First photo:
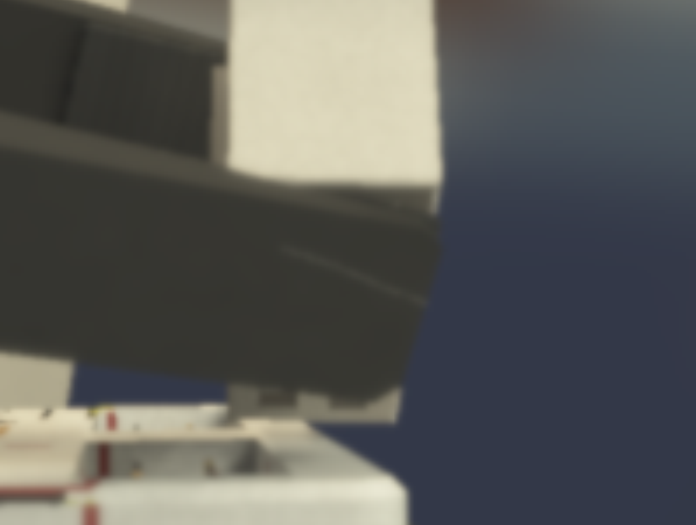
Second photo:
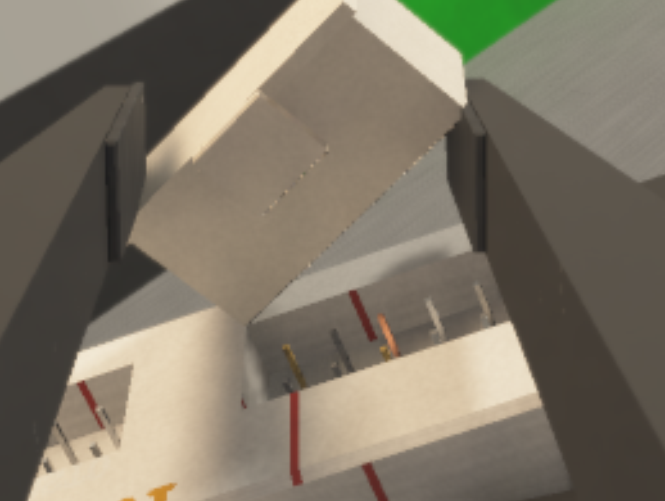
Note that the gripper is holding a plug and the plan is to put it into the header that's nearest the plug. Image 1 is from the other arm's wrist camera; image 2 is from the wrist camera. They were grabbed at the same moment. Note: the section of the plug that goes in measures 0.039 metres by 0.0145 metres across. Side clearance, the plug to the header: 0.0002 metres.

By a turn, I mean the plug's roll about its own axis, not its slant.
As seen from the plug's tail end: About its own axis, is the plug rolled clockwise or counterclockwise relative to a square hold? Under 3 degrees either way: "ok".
clockwise
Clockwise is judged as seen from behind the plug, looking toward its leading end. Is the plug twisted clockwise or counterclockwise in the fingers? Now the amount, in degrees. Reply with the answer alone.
5 degrees clockwise
